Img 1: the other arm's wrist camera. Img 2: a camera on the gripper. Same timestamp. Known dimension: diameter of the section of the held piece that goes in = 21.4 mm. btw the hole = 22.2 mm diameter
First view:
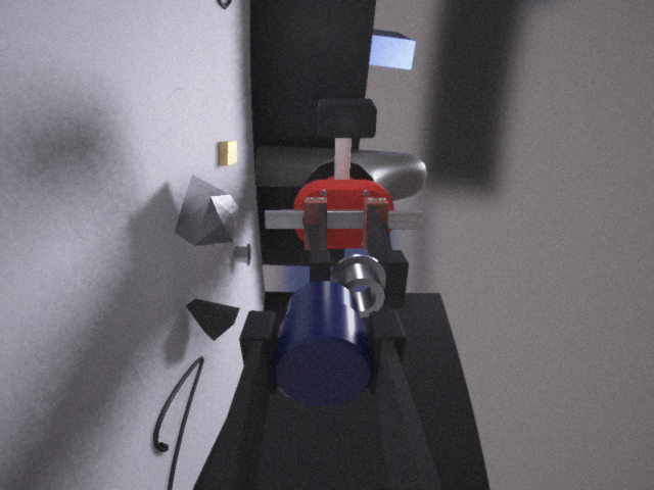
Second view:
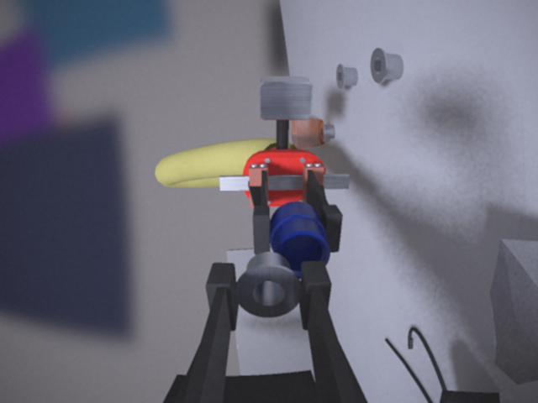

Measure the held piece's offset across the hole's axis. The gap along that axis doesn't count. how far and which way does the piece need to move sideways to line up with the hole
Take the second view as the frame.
17.8 mm right
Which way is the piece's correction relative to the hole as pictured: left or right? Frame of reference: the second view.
Right
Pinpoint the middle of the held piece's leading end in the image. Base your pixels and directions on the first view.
(361, 298)
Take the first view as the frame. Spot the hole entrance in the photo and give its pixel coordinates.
(322, 311)
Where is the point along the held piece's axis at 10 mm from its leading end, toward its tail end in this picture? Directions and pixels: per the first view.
(359, 288)
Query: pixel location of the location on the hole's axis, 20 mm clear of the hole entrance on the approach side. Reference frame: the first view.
(322, 289)
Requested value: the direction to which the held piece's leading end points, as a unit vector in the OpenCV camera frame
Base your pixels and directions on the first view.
[0.00, 0.34, -0.94]
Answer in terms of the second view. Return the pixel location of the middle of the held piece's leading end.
(268, 270)
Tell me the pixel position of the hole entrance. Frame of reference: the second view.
(302, 256)
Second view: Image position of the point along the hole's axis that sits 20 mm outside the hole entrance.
(307, 278)
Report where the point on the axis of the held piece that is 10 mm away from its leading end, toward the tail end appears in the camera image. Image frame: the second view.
(268, 283)
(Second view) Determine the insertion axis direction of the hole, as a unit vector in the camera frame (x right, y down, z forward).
[0.00, -0.32, 0.95]
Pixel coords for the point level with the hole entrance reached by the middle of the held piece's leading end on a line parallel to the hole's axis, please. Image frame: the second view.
(268, 258)
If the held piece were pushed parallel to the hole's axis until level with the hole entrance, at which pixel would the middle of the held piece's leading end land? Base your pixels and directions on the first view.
(364, 312)
